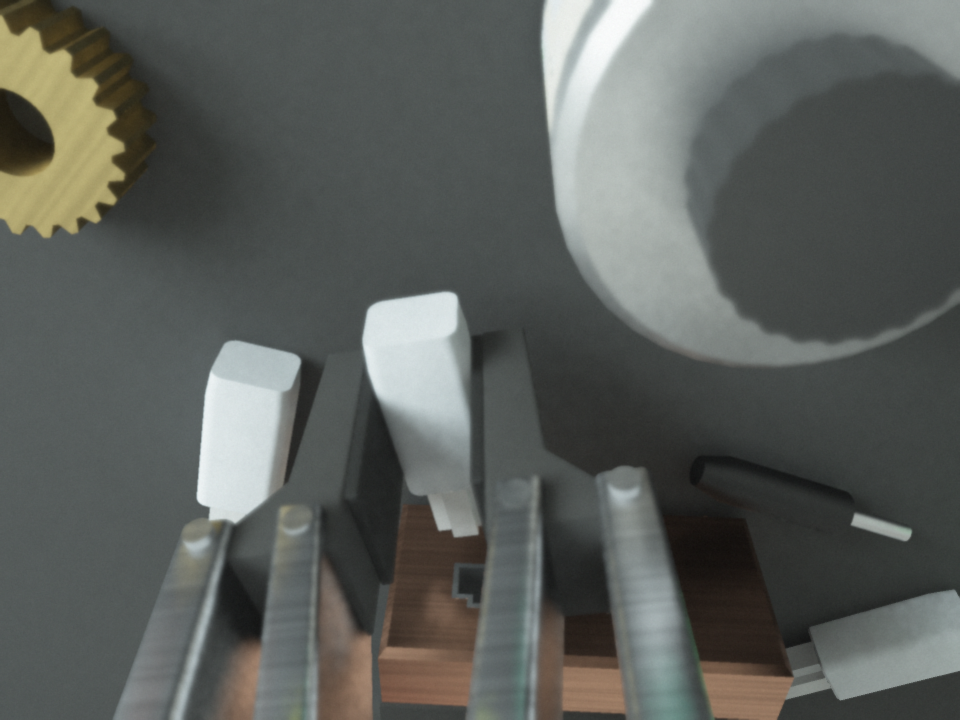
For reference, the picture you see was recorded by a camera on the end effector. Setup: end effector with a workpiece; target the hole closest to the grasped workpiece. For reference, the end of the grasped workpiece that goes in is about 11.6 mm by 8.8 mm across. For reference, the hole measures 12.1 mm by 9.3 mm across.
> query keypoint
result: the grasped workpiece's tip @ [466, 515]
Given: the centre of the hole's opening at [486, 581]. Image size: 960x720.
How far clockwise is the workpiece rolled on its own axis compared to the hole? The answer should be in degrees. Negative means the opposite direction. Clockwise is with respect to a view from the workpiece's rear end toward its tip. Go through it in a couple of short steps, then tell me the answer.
Across its tip, its midline runs from [439, 518] to [493, 512]
Matched to the hole, that would run from [439, 518] to [493, 513]
So it's rolled about 2° counterclockwise
Final answer: -2

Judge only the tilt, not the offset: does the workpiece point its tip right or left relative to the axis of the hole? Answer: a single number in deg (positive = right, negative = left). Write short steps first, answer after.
Tip at [466, 515]
50 mm back along its center line: [413, 328]
If it were straight, that would be at [468, 314]
The difference has a component of 54.6 px left
At about 5.79 px/mm, that's 54.6 / 5.79 = 9.4 mm
Its rear end leans asin(9.4 / 50) = 11° that way, so its tip points right
Final answer: +11

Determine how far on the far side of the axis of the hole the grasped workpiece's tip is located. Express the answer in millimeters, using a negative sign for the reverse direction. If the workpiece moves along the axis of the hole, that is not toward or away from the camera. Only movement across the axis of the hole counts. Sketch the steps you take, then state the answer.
Tip at [466, 515], hole at [486, 581]
Gap along the axis ≈ 13.0 mm
Pushed straight in, it lands at [466, 557]
Its miss has a component of 24.2 px away from the camera
Scale that way ≈ 3.67 px/mm
Offset = 24.2 / 3.67 = 6.6 mm
Final answer: +6.6

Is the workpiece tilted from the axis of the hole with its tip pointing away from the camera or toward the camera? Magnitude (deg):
Away, 4 degrees
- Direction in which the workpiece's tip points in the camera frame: [0.17, 0.76, 0.62]
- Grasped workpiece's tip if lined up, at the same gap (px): [487, 540]
